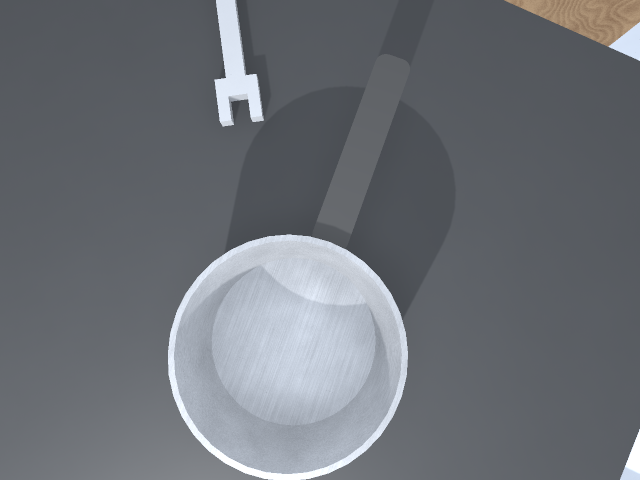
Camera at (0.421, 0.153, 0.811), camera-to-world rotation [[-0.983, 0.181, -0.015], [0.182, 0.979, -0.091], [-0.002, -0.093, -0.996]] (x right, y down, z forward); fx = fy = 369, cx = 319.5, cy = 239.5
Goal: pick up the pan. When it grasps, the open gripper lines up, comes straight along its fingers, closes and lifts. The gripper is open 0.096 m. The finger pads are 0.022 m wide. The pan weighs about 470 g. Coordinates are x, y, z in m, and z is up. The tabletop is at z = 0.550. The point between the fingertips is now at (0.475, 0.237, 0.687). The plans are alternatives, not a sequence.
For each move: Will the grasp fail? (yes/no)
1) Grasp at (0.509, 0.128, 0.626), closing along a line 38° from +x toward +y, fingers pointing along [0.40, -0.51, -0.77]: yes
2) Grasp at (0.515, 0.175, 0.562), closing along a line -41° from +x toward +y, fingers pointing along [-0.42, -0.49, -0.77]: yes
